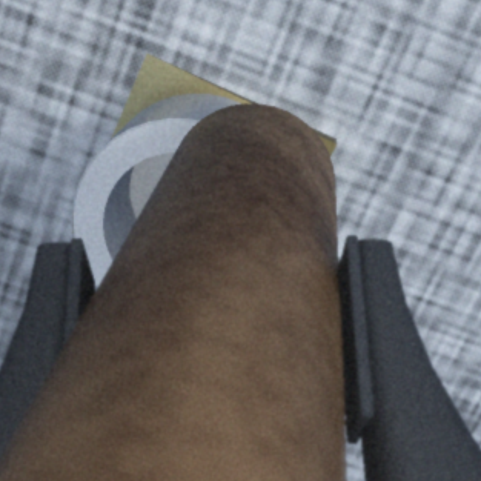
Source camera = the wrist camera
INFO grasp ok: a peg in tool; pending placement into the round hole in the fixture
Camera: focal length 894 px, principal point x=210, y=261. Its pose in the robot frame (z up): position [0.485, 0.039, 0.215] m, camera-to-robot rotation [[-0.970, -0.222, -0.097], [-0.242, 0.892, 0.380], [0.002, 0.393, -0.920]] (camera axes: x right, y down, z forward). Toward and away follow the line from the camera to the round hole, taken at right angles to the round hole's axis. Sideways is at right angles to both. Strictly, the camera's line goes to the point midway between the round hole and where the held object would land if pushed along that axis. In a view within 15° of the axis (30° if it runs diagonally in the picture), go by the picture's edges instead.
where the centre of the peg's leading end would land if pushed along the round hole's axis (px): x=253, y=178
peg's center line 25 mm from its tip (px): x=238, y=238
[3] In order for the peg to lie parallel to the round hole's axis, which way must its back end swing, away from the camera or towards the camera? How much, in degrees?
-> 2° towards
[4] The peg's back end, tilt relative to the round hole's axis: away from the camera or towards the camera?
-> away
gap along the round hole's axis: 2.3 mm
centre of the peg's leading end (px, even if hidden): x=252, y=182
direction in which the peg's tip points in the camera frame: [0.12, -0.38, 0.92]
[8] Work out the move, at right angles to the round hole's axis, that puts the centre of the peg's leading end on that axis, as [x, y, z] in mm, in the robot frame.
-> [9.3, 11.8, -0.9]
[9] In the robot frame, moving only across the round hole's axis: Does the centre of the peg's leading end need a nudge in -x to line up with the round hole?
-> no
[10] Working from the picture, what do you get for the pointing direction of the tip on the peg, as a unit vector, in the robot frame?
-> [-0.12, -0.02, -0.99]
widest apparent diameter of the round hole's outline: 158 px
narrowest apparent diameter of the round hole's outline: 148 px
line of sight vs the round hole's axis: 20°
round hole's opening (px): x=180, y=229
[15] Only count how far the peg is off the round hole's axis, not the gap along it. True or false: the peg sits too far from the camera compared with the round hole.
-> False
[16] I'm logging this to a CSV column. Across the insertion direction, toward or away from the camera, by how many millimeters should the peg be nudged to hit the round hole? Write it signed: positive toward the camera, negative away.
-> -12.7
